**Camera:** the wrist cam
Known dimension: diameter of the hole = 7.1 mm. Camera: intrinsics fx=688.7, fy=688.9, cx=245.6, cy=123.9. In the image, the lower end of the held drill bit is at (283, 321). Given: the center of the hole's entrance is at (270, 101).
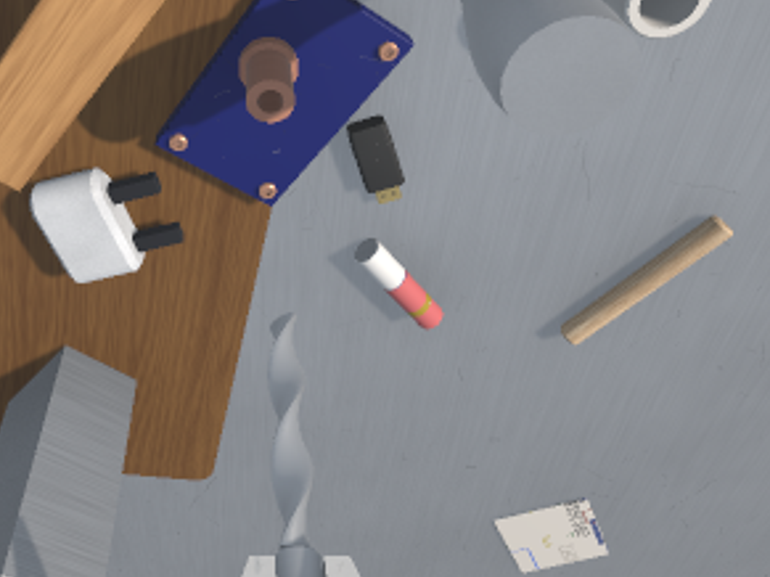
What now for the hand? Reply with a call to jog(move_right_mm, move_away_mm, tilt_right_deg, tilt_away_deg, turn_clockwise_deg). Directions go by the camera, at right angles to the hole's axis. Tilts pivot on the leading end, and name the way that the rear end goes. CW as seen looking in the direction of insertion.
jog(0.0, 0.0, 0, 0, 0)
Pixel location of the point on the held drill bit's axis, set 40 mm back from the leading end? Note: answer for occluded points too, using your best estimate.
(298, 572)
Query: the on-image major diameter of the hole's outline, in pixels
27 px
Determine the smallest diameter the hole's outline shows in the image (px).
23 px
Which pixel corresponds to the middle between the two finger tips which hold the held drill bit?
(298, 566)
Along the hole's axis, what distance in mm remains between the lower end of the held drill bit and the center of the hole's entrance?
75.3 mm
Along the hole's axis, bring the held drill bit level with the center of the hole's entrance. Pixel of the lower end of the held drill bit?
(270, 101)
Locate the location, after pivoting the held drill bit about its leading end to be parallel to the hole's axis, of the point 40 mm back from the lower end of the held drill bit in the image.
(298, 571)
